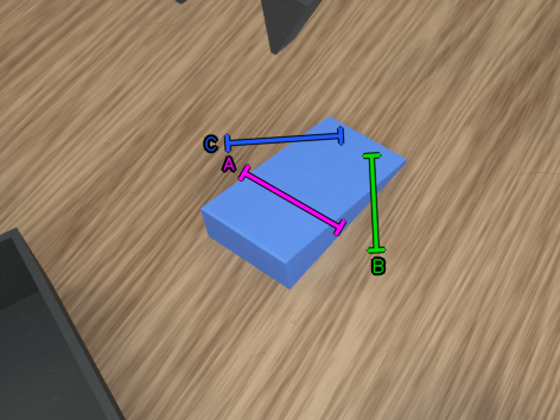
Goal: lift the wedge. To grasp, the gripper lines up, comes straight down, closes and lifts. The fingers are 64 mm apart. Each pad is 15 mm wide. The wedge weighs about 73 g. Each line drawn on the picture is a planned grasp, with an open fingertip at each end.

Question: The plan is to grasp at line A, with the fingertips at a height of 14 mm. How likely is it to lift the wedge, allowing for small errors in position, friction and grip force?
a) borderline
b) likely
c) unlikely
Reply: b
